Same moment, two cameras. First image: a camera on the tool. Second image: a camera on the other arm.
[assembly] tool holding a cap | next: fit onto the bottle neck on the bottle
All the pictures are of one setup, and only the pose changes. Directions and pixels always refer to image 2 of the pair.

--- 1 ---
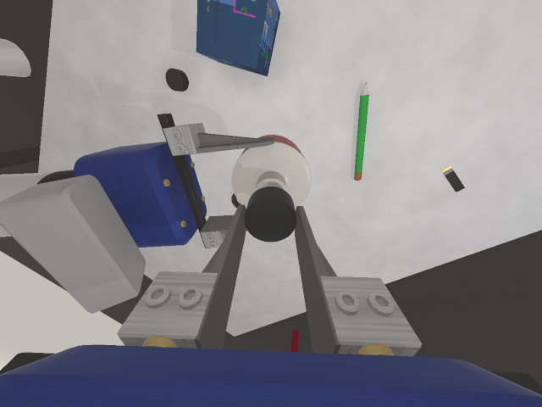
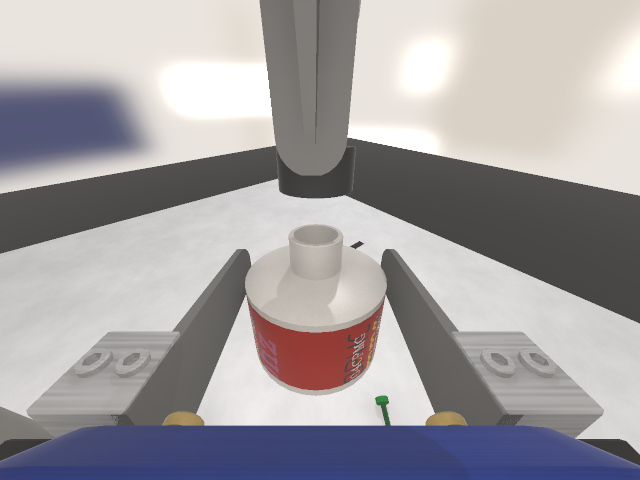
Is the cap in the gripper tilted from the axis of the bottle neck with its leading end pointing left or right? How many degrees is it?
0°
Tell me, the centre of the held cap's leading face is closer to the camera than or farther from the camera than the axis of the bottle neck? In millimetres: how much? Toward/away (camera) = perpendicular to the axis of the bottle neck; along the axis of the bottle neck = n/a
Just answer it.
0.0 mm
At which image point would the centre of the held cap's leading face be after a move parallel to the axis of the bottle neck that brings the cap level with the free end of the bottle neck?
(315, 233)

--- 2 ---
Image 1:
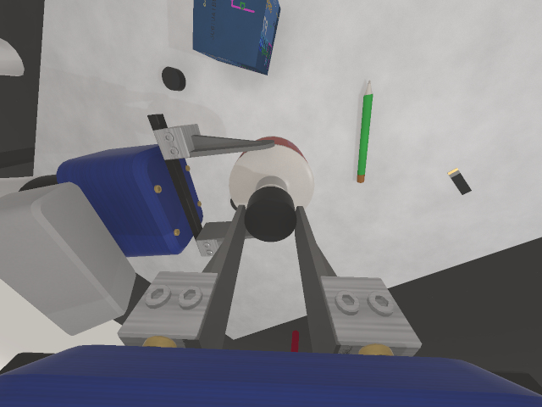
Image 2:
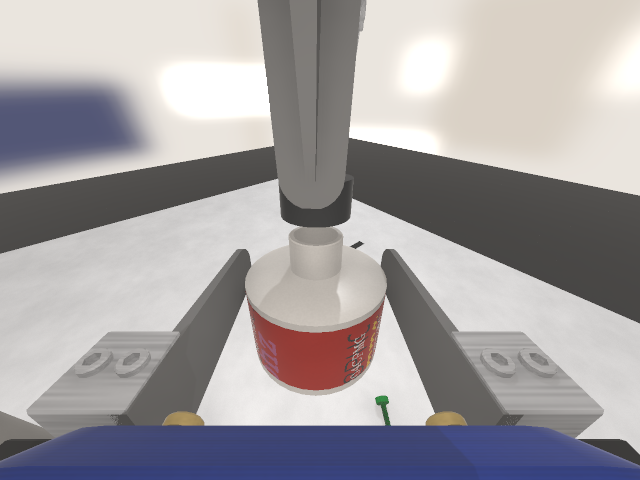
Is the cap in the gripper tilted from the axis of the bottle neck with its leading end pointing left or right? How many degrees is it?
0°
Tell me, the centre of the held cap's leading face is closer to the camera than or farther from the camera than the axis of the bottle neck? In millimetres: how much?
Closer, 0.1 mm
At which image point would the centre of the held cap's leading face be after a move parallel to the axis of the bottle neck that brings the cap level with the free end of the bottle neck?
(315, 233)
